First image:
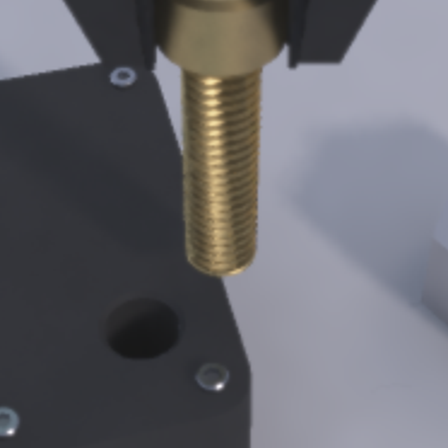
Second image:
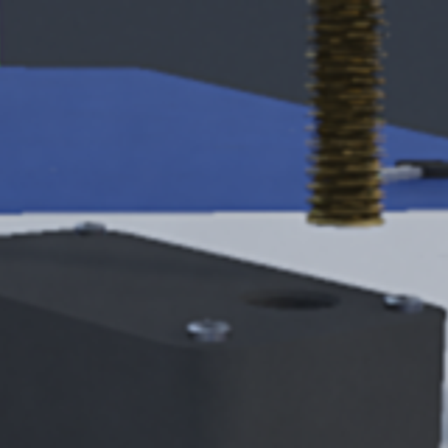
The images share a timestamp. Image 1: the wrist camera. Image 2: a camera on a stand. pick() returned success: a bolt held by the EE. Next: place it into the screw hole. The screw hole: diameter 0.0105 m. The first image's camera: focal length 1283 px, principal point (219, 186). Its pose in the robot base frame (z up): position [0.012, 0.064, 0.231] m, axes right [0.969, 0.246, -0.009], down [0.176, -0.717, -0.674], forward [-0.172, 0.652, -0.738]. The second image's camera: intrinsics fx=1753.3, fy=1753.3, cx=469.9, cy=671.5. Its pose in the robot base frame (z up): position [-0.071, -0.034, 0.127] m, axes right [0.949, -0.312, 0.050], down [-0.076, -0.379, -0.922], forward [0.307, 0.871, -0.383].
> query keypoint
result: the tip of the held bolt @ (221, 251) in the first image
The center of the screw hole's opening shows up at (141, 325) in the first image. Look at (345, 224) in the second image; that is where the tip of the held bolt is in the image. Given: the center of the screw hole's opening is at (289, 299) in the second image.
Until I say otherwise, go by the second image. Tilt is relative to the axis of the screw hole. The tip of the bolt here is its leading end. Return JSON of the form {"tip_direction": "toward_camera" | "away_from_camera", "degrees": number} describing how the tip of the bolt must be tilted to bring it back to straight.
{"tip_direction": "away_from_camera", "degrees": 3}

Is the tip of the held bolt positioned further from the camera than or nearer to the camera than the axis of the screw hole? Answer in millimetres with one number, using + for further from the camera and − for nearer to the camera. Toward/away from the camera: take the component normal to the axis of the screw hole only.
11

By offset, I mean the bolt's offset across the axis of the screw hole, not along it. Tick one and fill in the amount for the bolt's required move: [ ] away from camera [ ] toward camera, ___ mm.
Toward camera, 11 mm
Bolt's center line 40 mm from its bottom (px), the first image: (221, 14)
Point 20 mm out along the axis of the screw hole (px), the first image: (133, 230)
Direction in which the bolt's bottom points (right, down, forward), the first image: [0.00, 0.72, 0.70]
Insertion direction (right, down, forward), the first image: [0.01, 0.67, 0.74]
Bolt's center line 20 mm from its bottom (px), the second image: (345, 45)
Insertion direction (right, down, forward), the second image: [-0.05, 0.92, 0.38]
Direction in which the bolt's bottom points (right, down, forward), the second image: [-0.03, 0.94, 0.33]
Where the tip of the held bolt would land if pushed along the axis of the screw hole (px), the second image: (344, 282)
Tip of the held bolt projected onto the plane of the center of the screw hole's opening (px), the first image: (221, 283)
